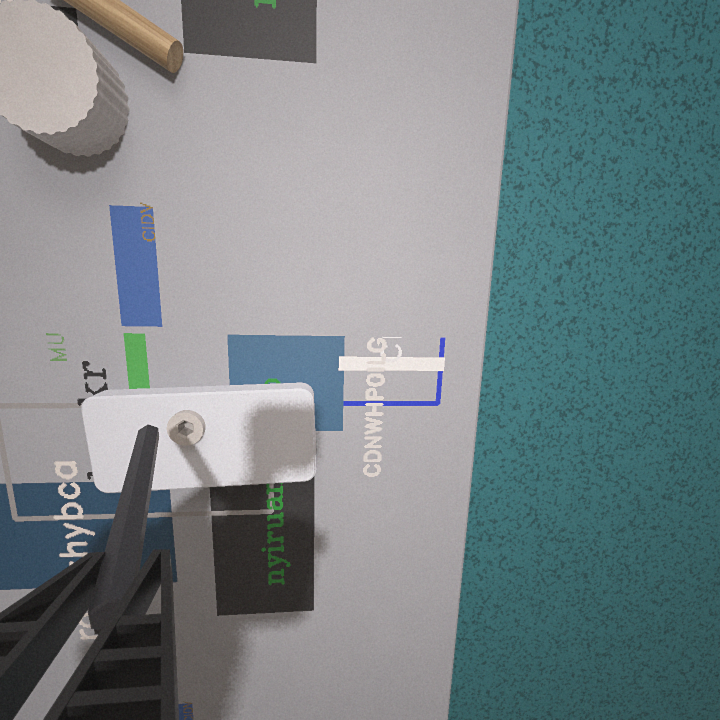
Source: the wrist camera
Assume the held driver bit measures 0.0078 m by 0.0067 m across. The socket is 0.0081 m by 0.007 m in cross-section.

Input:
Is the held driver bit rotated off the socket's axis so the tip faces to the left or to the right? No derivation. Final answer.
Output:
Left
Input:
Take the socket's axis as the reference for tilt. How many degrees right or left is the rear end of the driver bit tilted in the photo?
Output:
19° right.
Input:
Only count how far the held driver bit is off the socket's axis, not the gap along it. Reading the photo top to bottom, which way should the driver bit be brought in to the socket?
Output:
Toward the bottom
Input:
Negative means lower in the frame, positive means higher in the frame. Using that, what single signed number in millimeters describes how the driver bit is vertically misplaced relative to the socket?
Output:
+12.2 mm
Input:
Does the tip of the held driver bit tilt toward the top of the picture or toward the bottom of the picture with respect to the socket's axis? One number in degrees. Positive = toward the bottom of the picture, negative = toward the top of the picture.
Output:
-4
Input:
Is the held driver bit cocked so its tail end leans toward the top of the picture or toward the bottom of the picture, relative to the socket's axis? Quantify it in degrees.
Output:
Down, 4 deg
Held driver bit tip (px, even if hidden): [149, 432]
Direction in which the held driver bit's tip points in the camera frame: [-0.41, -0.26, 0.88]
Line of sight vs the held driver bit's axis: 24 deg
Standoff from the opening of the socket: 35.0 mm
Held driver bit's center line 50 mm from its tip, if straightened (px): [57, 507]
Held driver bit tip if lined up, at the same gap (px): [152, 461]
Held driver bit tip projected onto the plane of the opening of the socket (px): [182, 405]
